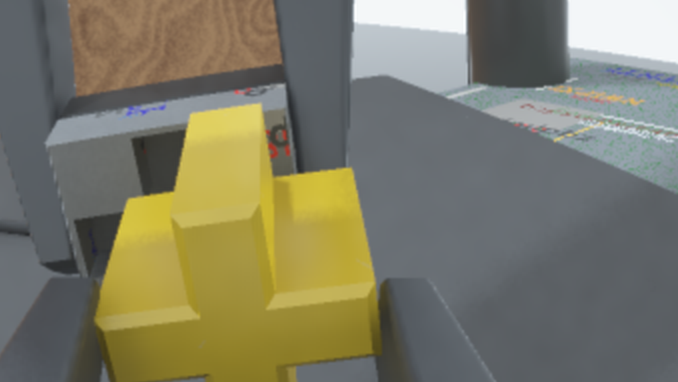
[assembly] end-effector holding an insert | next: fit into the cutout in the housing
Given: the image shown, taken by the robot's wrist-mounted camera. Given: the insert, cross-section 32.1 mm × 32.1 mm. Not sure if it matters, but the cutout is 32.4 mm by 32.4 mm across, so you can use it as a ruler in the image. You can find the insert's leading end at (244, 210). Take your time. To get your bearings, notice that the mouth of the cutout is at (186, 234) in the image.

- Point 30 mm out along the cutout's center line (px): (169, 337)
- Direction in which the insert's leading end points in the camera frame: [0.04, -0.54, 0.84]
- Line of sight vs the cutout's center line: 25.3°
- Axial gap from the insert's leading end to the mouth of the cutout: 2.4 mm
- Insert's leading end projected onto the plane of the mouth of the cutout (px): (244, 203)
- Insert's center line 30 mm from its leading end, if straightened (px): (239, 312)
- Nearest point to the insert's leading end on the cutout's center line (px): (185, 240)

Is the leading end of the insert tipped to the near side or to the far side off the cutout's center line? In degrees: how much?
0.0°

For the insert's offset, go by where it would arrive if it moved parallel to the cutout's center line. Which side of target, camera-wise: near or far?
Near.

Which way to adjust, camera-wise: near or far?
Far.

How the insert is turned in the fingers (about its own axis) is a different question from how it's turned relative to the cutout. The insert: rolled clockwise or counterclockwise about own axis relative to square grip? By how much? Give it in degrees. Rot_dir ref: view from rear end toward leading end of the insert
Counterclockwise, 9.3°
